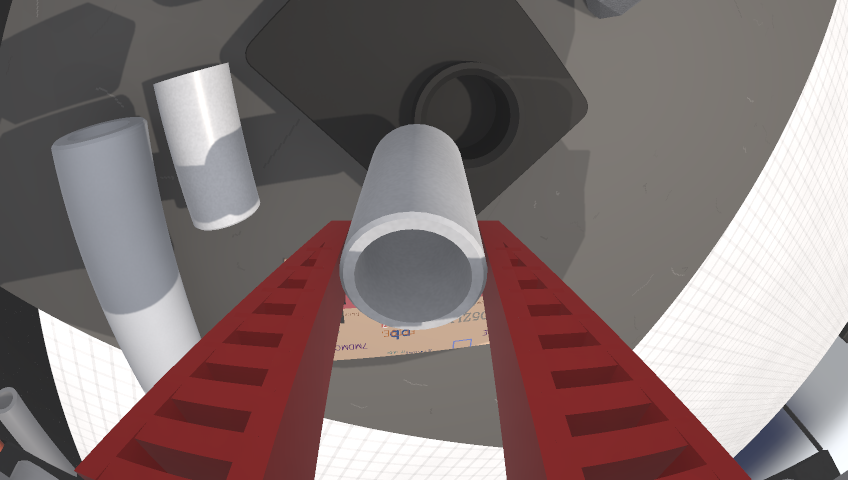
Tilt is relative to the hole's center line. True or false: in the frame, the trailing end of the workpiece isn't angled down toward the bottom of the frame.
False
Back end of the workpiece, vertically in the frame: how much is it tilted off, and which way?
3°, down
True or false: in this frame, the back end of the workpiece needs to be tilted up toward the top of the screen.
True
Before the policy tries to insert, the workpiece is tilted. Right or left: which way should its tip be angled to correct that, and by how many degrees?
Left, 11 degrees
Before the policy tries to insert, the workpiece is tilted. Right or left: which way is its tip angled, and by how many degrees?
Right, 11 degrees
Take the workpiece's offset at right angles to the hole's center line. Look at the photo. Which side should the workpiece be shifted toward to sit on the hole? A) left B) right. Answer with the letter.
B
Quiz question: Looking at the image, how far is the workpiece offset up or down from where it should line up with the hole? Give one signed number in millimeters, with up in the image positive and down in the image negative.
-9.9 mm
